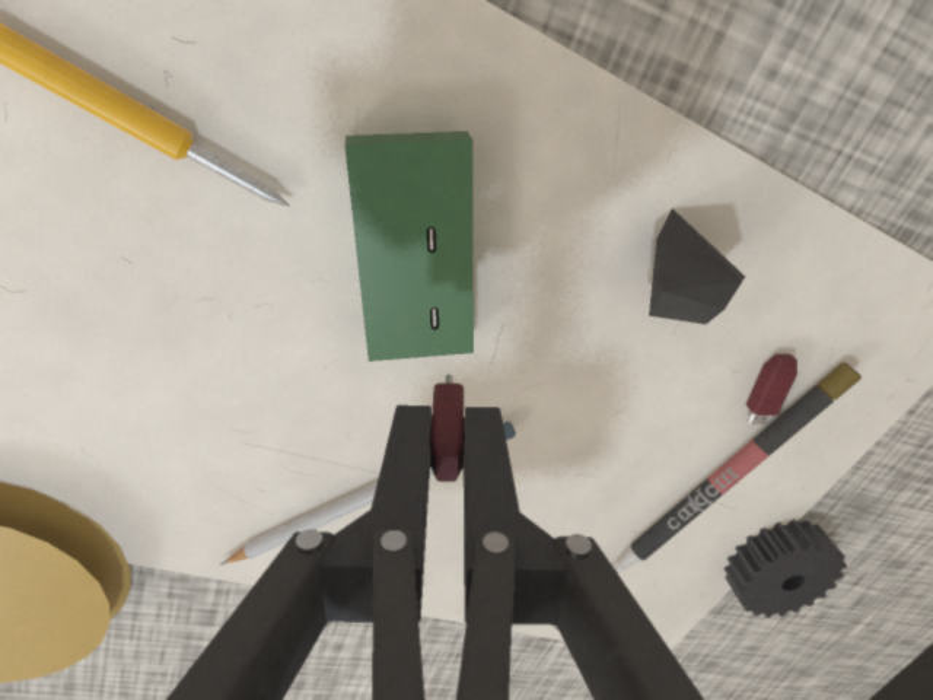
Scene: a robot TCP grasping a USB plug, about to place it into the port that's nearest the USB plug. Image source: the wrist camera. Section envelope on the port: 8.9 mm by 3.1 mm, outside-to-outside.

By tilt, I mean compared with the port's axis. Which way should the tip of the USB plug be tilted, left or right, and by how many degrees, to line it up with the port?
Left, 7 degrees
